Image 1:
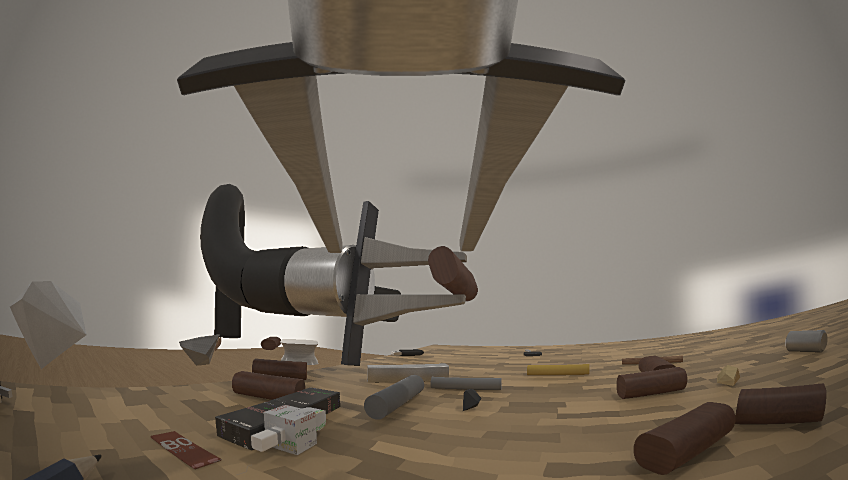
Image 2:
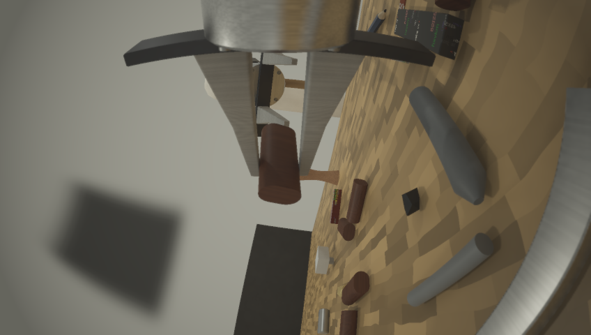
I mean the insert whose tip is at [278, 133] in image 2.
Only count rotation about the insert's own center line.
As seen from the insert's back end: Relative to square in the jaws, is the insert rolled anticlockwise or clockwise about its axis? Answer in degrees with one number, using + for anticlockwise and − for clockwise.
-21
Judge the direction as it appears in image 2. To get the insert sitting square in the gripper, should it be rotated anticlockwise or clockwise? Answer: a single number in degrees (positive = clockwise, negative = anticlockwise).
-21
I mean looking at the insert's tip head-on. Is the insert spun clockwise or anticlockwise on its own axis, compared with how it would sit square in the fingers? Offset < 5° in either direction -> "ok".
anticlockwise
